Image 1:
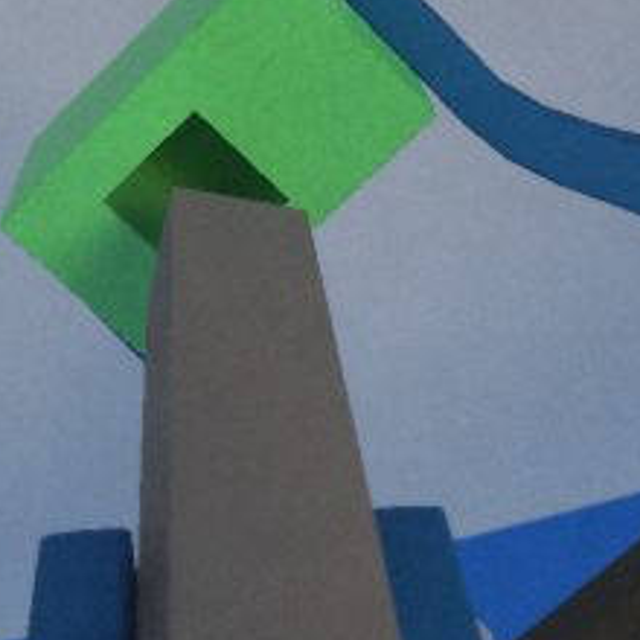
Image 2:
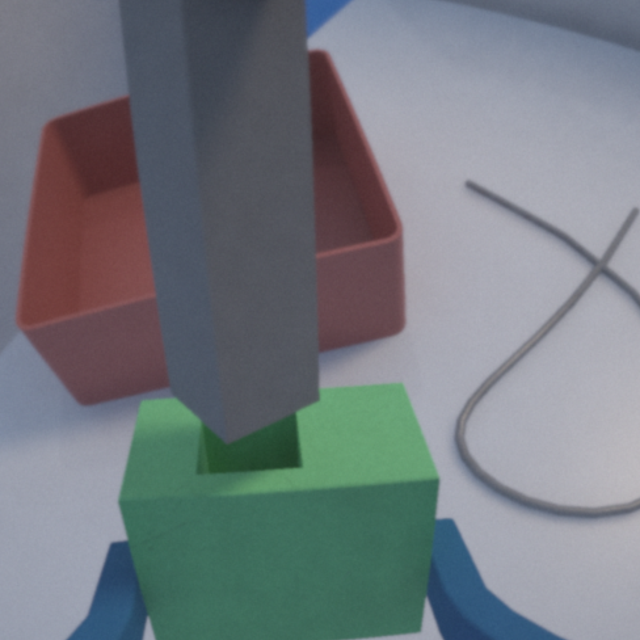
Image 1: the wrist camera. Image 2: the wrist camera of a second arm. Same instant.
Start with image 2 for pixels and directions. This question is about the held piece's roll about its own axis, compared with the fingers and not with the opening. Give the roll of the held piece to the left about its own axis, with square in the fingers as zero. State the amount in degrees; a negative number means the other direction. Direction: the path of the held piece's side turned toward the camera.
15

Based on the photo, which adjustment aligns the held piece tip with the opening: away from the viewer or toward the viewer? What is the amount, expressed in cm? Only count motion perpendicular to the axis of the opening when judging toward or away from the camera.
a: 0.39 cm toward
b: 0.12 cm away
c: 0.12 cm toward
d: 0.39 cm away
d

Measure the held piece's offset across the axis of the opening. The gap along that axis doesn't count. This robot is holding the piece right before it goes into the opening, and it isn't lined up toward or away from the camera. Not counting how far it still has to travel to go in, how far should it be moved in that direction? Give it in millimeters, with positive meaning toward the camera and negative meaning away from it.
-3.9 mm

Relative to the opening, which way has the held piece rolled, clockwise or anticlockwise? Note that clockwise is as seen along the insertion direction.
anticlockwise

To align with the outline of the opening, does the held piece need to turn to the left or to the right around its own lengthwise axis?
left

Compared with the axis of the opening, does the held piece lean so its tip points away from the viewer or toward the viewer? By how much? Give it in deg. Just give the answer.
away, 2°

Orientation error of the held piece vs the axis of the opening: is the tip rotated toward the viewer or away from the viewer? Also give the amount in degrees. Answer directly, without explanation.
away, 2°
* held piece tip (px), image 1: [225, 260]
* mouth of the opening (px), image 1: [195, 200]
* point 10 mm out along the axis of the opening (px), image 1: [193, 237]
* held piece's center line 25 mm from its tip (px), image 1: [236, 390]
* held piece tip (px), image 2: [243, 397]
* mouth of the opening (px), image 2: [248, 440]
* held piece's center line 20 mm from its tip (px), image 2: [228, 230]
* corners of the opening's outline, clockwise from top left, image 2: [201, 416], [296, 410], [303, 467], [195, 474]
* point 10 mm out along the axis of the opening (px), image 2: [242, 371]
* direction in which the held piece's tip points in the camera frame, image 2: [0.05, 0.84, 0.54]
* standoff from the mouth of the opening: 0.88 cm
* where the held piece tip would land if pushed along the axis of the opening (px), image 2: [249, 459]
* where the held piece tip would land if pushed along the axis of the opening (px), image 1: [225, 227]
